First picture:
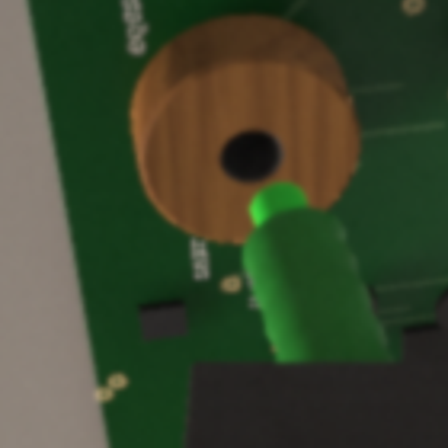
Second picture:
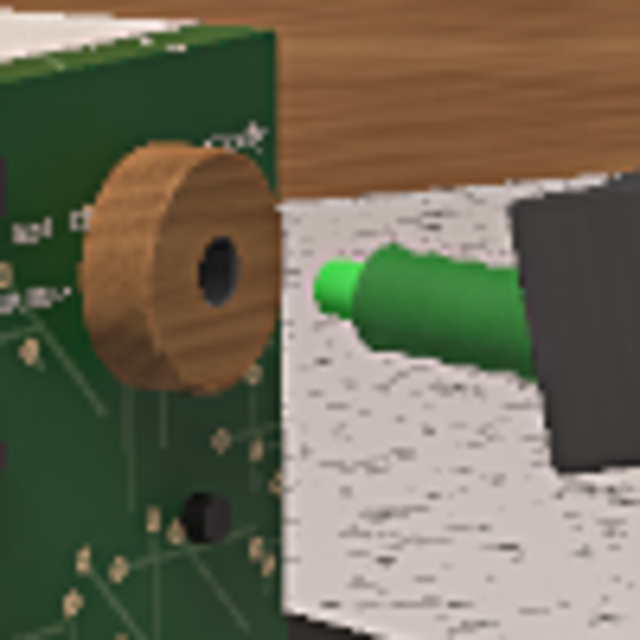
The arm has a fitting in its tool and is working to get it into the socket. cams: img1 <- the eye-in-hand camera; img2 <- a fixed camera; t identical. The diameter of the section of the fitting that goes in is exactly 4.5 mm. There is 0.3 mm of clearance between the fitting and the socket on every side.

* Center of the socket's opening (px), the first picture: [251, 156]
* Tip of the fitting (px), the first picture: [278, 202]
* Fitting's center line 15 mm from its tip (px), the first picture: [326, 335]
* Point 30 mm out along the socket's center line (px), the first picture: [315, 404]
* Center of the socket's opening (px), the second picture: [219, 271]
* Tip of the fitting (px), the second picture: [331, 286]
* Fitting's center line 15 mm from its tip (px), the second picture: [486, 317]
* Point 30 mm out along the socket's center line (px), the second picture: [545, 299]
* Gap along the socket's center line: 9 mm
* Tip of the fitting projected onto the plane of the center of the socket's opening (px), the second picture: [234, 278]
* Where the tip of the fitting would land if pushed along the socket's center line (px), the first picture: [260, 135]

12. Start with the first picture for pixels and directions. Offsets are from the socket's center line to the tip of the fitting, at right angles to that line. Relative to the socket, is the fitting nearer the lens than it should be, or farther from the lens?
Nearer

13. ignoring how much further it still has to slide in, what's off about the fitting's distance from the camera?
it's too close

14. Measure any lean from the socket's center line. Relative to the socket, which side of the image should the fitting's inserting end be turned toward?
Right

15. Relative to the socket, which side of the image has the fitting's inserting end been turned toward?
Left

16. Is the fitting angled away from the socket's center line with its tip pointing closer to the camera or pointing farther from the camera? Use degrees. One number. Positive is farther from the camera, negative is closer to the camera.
-5

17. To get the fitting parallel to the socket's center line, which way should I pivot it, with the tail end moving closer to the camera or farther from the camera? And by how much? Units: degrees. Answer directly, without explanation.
Closer, 5 deg

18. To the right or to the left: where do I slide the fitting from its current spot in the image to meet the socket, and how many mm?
To the left, 1 mm

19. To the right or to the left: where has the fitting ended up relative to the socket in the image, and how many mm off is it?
To the right, 1 mm
